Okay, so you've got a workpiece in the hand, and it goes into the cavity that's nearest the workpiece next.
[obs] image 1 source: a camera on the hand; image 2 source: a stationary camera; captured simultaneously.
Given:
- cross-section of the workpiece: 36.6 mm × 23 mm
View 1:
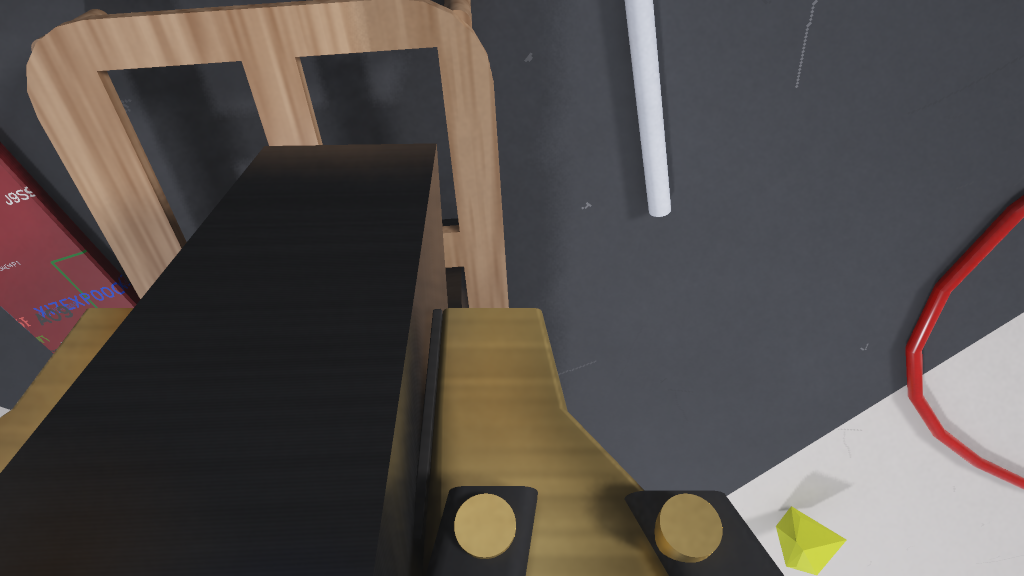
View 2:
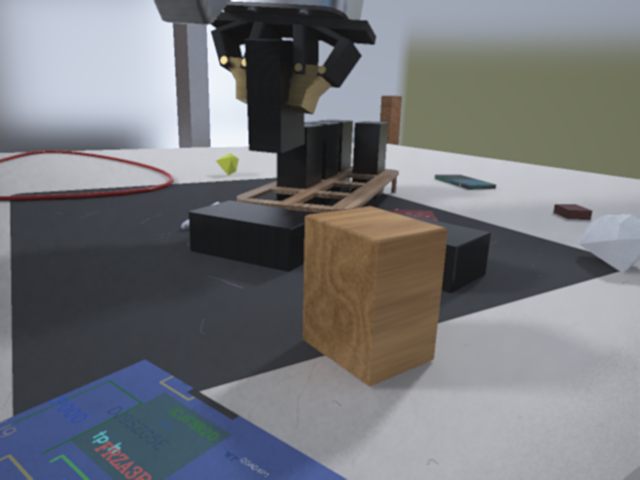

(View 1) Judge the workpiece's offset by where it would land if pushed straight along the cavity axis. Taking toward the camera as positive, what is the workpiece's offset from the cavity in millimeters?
-2 mm
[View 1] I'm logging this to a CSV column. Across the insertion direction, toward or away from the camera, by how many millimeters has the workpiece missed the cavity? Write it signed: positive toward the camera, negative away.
-2
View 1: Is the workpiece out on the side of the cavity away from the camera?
Yes
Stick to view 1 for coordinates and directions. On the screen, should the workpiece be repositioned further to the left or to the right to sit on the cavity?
It should be repositioned further to the left.
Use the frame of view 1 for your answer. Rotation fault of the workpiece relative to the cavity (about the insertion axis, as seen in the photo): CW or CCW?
CW
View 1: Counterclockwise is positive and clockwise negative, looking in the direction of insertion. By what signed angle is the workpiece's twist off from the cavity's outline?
-3°
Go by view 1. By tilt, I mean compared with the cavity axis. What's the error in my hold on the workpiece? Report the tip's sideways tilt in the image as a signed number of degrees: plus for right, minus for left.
2°
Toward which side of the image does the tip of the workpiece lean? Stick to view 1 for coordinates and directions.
Right
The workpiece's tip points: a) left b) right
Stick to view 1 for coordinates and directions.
b
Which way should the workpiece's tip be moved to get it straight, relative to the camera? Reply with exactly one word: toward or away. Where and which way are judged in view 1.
toward
